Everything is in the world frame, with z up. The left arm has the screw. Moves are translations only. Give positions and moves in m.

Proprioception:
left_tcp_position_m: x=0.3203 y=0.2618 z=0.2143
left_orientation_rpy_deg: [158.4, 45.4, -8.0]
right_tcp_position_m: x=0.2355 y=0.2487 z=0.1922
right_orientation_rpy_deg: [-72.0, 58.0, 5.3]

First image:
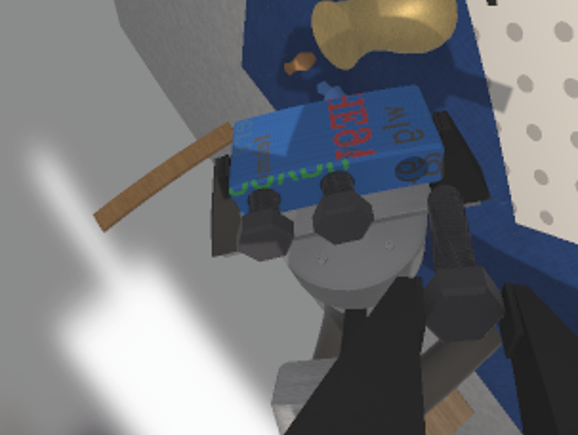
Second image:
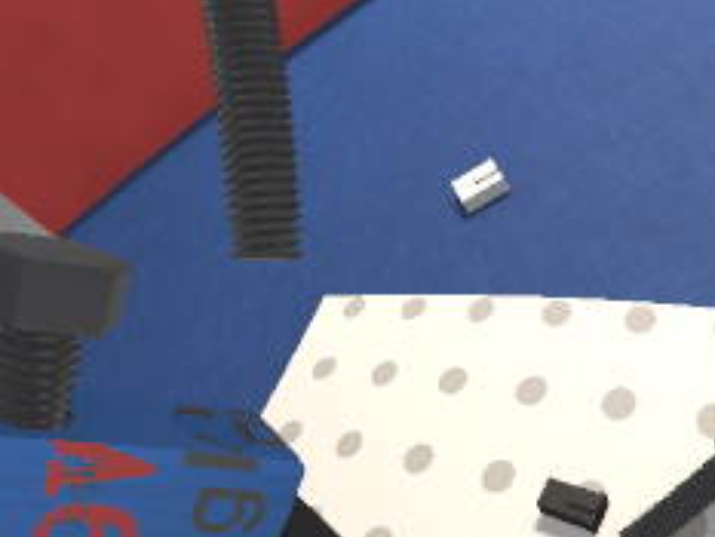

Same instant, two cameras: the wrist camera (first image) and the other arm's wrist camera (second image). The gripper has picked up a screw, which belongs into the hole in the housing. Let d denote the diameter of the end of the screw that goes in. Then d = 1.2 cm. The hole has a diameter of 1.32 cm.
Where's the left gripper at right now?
x=0.3203 y=0.2618 z=0.2143

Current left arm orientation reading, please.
[158.4, 45.4, -8.0]

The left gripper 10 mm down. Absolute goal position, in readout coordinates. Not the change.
x=0.3203 y=0.2618 z=0.2043
